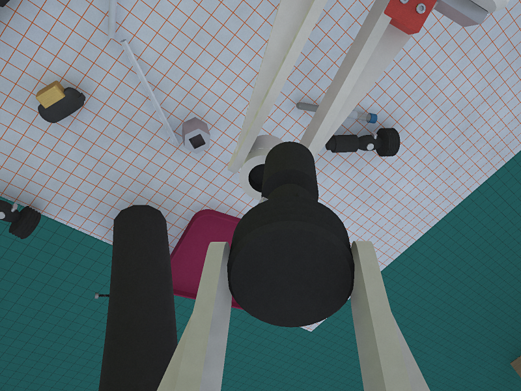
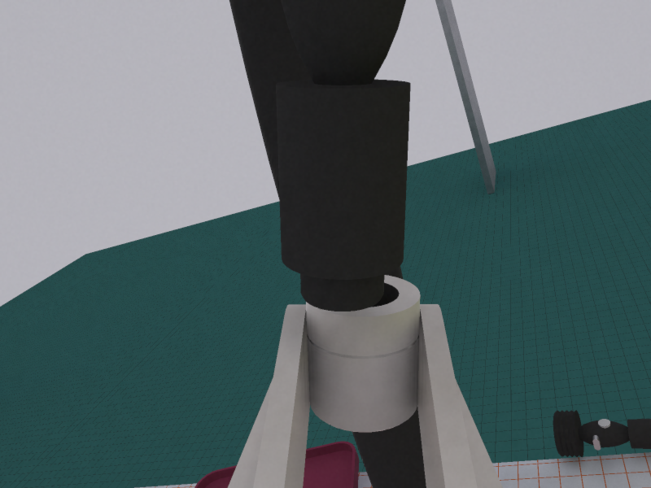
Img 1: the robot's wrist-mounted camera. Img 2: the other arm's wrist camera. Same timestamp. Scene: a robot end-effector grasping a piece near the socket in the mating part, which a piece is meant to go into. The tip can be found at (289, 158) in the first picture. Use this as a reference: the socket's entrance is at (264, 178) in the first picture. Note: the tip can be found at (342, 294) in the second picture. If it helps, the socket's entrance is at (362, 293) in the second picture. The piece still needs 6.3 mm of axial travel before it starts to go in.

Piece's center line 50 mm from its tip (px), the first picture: (290, 219)
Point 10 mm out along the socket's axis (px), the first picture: (263, 189)
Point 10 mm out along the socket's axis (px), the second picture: (362, 243)
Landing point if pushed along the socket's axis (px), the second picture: (342, 328)
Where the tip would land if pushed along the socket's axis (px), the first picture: (289, 152)
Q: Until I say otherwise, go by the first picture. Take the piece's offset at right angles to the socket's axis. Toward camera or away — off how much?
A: 12.7 mm toward the camera.
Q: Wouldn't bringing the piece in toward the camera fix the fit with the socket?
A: No
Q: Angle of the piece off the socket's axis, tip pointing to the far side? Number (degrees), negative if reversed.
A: +2
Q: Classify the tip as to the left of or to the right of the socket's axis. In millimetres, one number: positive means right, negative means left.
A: +10.1
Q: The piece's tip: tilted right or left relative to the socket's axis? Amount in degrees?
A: 0°
